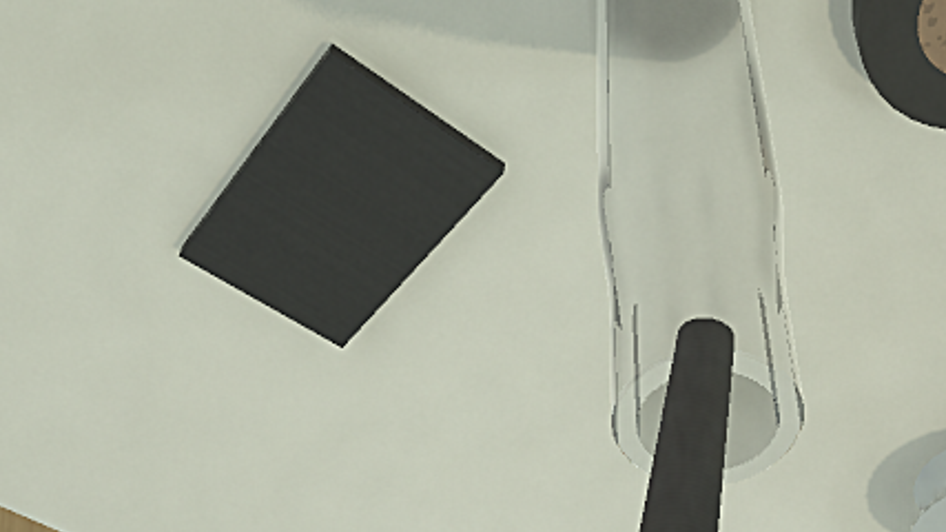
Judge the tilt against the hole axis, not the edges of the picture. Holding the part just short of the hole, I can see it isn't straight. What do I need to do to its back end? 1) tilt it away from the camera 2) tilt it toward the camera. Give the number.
2
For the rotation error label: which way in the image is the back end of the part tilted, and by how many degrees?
Left, 10°
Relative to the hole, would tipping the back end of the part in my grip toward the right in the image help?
Yes
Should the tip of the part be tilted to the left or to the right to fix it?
The tip should be tilted to the left.
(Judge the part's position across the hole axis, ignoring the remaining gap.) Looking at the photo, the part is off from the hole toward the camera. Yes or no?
Yes
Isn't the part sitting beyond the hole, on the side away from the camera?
No
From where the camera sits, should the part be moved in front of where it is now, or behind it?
behind
